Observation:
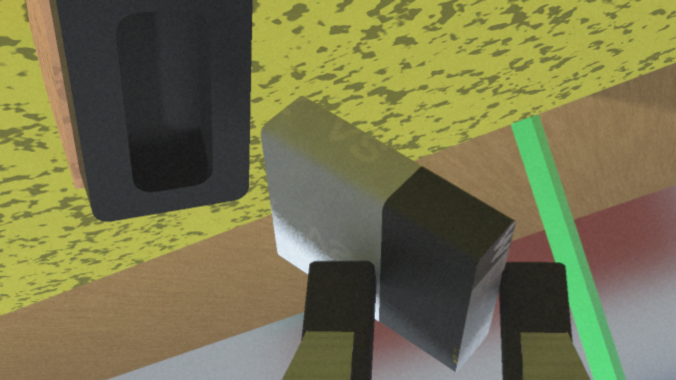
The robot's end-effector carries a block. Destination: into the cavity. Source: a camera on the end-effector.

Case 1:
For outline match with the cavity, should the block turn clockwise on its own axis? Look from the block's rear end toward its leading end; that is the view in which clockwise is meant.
Yes
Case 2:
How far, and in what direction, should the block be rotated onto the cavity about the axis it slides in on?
10.4 degrees clockwise
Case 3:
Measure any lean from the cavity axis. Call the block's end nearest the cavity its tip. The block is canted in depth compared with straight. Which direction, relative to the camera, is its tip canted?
Toward the camera
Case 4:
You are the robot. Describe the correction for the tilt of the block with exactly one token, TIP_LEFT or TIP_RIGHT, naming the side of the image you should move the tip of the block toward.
TIP_RIGHT
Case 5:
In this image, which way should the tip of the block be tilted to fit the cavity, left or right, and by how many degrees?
Right, 27.3 degrees
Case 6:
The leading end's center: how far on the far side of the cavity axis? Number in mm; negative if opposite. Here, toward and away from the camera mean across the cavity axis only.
6
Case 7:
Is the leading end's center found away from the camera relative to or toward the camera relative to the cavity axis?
Away
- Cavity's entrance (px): (169, 108)
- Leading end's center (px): (290, 181)
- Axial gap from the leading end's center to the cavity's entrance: 20 mm
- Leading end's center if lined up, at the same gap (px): (204, 188)
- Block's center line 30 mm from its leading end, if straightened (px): (365, 322)
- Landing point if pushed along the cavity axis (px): (250, 105)
